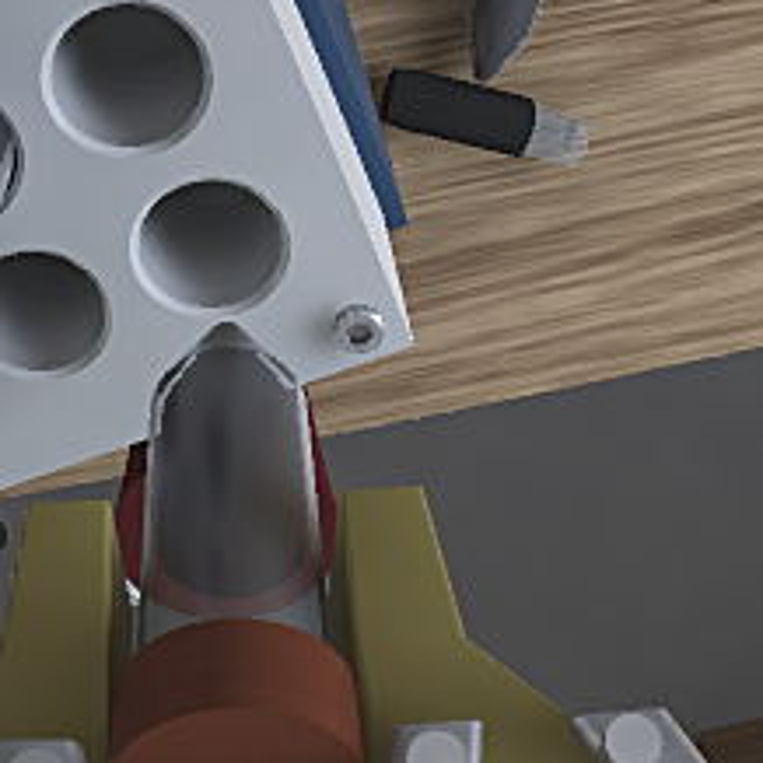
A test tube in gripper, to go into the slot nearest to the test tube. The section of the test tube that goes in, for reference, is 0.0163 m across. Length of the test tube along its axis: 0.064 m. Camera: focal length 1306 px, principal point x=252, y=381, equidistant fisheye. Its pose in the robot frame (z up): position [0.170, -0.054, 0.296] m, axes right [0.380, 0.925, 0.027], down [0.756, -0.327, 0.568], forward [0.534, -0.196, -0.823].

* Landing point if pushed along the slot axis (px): x=226, y=285
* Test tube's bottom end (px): x=227, y=336
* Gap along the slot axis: 11.4 mm
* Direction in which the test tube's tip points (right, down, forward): [-0.03, -0.57, 0.82]
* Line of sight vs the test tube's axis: 33°

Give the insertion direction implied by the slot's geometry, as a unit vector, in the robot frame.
[0.00, 0.00, -1.00]

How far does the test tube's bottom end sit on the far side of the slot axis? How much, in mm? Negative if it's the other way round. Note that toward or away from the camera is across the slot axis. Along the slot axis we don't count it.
5.0

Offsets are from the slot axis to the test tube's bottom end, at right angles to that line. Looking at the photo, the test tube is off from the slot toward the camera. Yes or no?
No

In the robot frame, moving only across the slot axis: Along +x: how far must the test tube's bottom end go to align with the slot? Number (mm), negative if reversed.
-5.3

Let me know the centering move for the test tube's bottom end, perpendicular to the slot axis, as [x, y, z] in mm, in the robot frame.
[-5.3, 0.2, 0.0]

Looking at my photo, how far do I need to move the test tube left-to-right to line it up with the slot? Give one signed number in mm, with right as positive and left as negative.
-1.9 mm
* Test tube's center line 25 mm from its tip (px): x=230, y=475
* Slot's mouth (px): x=210, y=249
